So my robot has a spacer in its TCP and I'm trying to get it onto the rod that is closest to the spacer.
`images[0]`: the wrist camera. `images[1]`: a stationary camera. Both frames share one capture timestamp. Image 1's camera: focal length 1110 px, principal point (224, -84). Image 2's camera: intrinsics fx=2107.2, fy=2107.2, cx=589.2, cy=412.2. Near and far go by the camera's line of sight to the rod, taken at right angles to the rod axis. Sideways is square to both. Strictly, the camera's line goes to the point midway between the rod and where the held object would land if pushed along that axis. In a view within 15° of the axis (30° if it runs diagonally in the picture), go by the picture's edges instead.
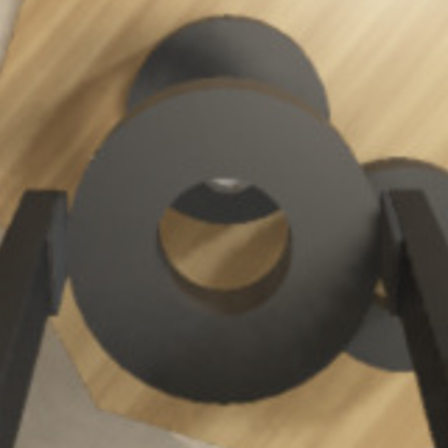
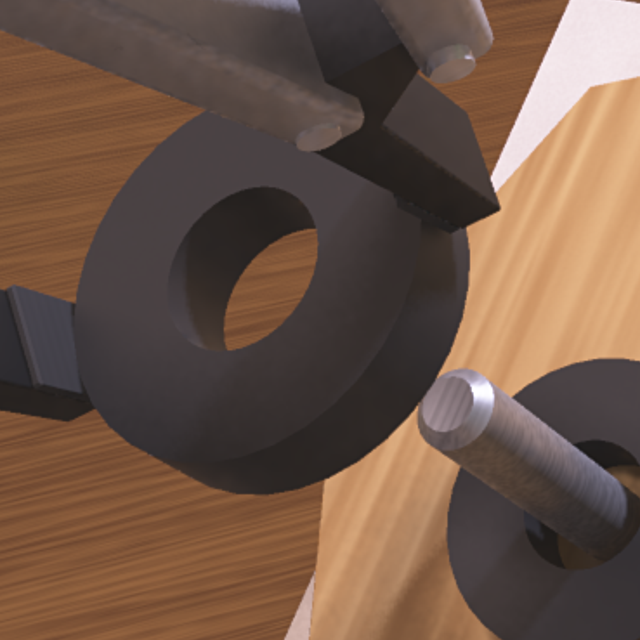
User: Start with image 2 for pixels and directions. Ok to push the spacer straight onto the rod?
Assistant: Yes. It's lined up and straight, so guide it straight on.
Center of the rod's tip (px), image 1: (228, 165)
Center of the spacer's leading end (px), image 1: (223, 225)
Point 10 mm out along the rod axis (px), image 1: (228, 177)
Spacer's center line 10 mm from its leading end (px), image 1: (223, 243)
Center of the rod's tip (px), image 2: (447, 404)
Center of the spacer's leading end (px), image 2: (296, 307)
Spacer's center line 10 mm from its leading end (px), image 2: (250, 274)
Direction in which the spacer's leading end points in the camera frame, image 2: [0.43, 0.35, 0.83]
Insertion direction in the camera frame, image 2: [0.43, 0.35, 0.83]
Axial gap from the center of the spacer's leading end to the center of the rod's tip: 3.7 cm
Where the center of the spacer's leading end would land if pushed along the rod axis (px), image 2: (444, 413)
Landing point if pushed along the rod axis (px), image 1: (223, 171)
